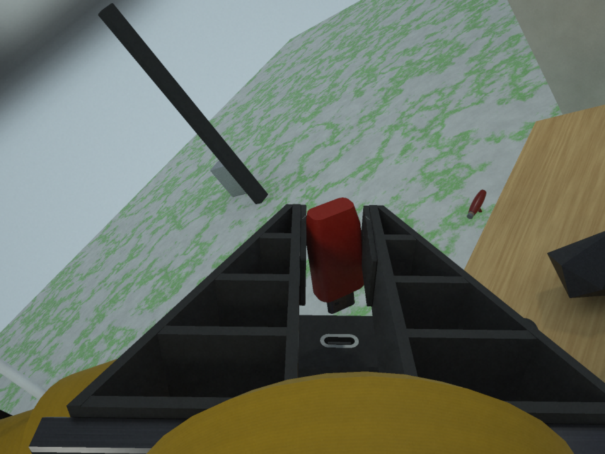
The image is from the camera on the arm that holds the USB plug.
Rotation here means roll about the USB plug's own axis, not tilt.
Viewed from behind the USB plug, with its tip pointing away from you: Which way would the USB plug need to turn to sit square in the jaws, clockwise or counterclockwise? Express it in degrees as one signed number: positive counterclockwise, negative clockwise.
-27
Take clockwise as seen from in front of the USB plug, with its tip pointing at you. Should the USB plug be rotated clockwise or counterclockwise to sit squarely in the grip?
Counterclockwise
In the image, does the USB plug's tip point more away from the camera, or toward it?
Away
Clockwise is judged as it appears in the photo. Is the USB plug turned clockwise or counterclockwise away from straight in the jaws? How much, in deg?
Counterclockwise, 27 deg
